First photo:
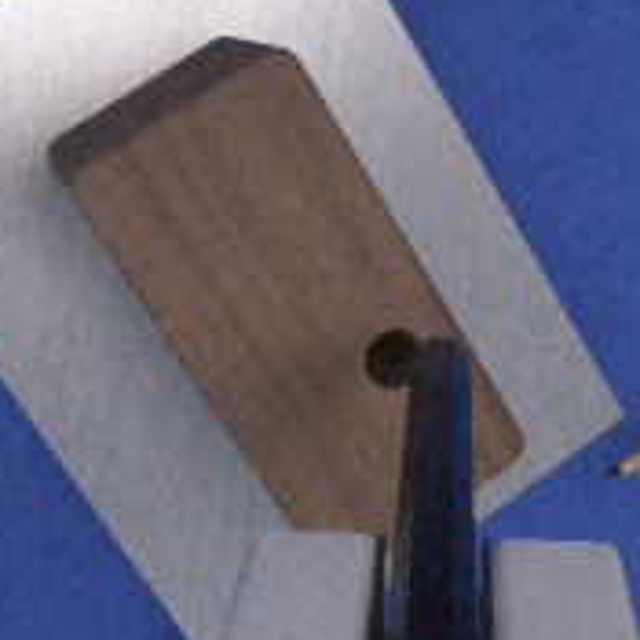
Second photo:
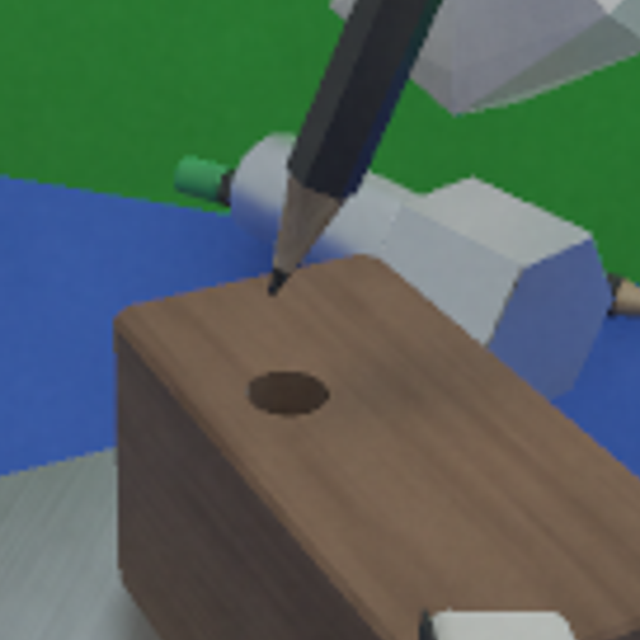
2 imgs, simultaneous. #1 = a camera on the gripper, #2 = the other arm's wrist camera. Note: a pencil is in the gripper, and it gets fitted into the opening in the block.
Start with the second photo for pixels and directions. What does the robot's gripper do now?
Tilt the pencil's rear end 20° to the left and 2° nearer to the camera, pivoting on its leading end. Shift the pencil 2.4 mm to the right and 8.9 mm further from the camera. Then slide it straight in.
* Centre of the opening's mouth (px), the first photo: [394, 359]
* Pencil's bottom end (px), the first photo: [441, 334]
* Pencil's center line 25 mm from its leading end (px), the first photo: [440, 382]
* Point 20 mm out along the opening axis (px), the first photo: [430, 389]
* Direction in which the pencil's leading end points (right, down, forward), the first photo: [0.01, -0.20, 0.98]
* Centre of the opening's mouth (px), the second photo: [287, 392]
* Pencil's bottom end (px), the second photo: [271, 294]
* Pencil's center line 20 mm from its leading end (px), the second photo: [334, 150]
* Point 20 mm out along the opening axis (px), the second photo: [292, 256]
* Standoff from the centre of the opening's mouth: 19.6 mm
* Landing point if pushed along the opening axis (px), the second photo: [267, 430]
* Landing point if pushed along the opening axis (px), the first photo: [405, 309]
